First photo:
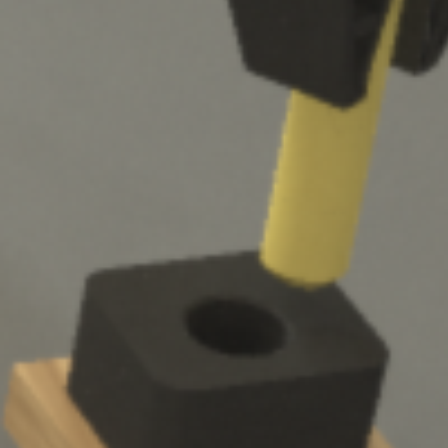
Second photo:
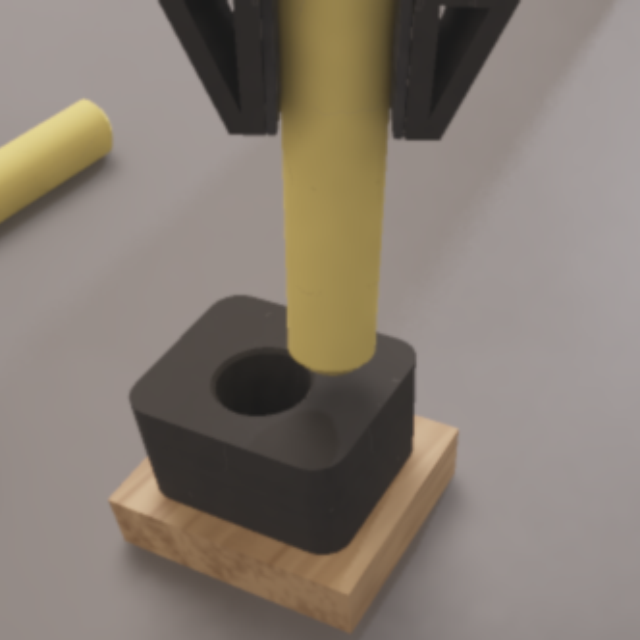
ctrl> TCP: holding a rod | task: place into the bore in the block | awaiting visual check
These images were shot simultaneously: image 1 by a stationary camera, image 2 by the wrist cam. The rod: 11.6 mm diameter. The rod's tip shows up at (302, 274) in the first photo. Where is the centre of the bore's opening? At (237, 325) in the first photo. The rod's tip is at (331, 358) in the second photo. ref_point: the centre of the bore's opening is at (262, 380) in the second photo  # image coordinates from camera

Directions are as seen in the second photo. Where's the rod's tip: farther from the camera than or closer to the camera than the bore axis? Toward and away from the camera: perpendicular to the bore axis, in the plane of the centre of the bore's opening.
closer
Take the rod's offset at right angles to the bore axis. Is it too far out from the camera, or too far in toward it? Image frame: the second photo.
Too far in toward the camera, 3.2 mm.
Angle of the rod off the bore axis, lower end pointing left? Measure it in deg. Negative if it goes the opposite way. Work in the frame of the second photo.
5
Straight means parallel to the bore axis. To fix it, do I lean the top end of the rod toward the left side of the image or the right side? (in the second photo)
Left side
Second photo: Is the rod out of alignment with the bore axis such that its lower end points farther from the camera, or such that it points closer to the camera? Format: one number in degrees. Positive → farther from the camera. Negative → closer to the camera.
-4
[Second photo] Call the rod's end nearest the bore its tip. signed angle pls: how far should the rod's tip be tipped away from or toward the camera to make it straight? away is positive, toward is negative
+4°
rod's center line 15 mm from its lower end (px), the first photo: (322, 169)
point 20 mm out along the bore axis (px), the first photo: (265, 193)
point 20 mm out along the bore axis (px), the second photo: (240, 240)
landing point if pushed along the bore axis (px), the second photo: (333, 387)
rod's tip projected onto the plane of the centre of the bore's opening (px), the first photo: (295, 304)
